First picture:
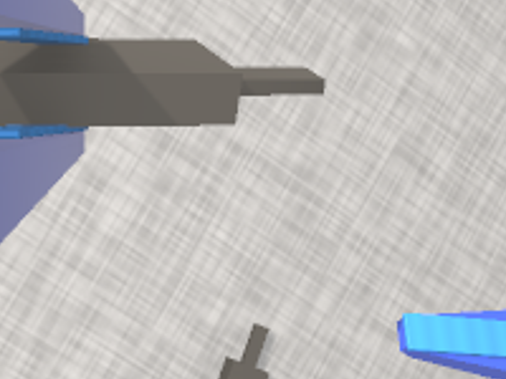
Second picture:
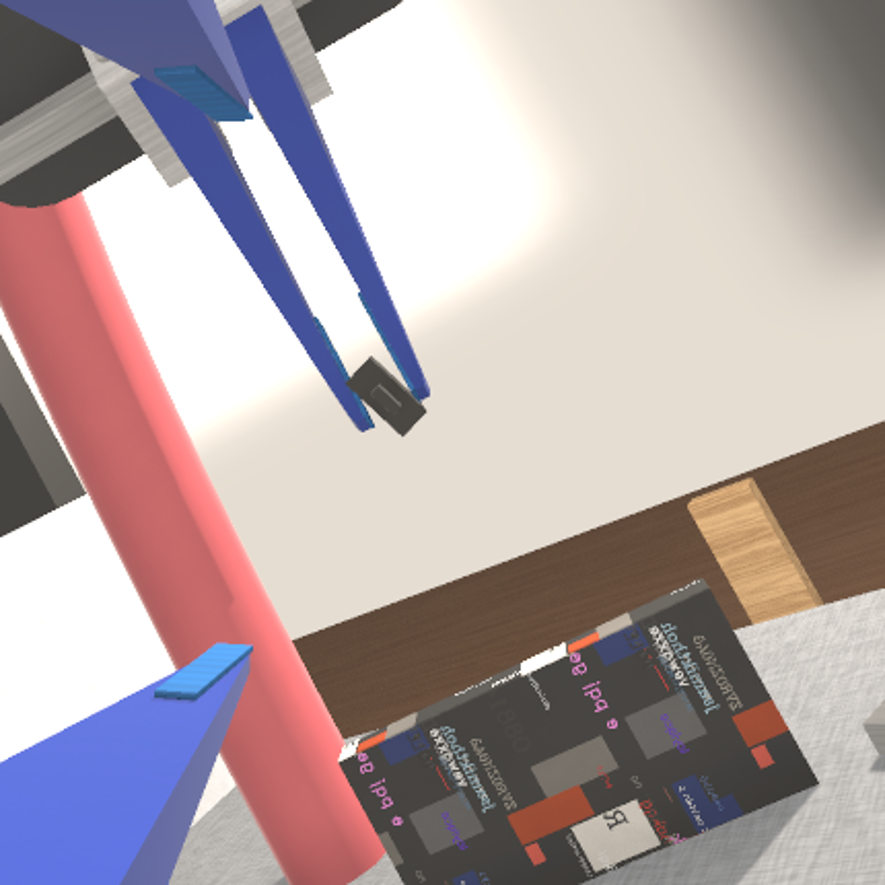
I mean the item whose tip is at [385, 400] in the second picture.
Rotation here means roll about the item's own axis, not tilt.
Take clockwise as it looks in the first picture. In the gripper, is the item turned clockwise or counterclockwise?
clockwise
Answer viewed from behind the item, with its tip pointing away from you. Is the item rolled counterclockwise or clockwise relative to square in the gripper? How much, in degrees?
clockwise, 18°
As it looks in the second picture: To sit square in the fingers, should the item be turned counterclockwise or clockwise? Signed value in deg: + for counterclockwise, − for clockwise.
-18
